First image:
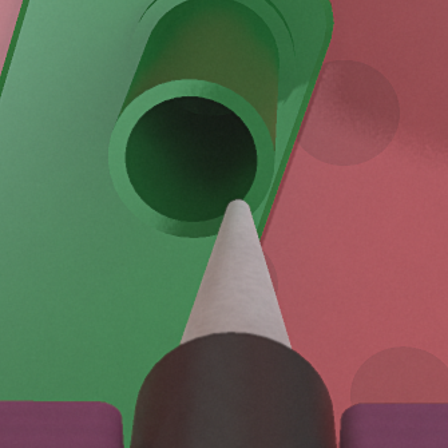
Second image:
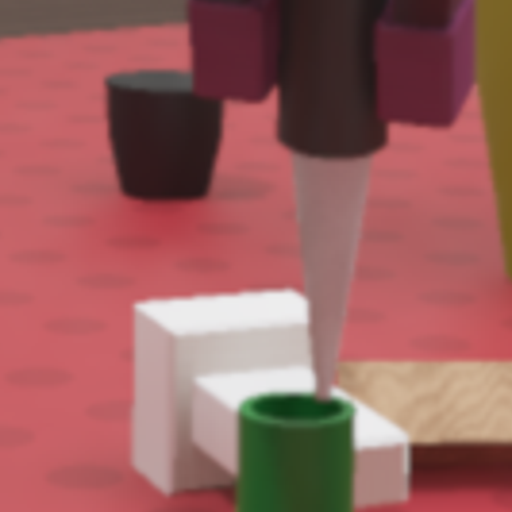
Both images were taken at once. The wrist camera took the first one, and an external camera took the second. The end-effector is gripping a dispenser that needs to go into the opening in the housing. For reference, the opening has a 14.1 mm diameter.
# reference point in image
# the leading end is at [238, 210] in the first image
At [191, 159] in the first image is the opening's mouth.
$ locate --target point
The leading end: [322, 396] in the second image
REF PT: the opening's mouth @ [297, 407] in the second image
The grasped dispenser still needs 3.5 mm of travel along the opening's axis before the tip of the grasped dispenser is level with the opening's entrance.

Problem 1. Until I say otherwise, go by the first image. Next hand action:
Tilt the dispenser's tail end 2 deg left and 4 deg toward the camera, pivoting on its leading end. Shift the dispenser 5.8 mm left and 3.4 mm toward the camera. Then guide it straight in.
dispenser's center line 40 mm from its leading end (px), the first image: [233, 427]
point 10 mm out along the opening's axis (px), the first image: [184, 192]
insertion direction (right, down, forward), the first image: [0.09, -0.23, 0.97]
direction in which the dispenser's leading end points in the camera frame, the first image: [0.06, -0.30, 0.95]
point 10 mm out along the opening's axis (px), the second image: [299, 342]
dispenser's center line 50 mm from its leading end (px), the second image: [335, 61]
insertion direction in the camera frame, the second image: [-0.04, 0.96, 0.28]
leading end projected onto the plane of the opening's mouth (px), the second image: [322, 419]
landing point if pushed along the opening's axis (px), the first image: [239, 198]

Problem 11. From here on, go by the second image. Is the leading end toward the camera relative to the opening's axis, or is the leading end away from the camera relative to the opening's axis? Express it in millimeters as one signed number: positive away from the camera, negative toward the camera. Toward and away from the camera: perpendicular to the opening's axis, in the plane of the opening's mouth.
-5.6

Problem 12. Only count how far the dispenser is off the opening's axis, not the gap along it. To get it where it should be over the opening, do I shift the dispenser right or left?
left

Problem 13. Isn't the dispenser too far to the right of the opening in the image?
Yes
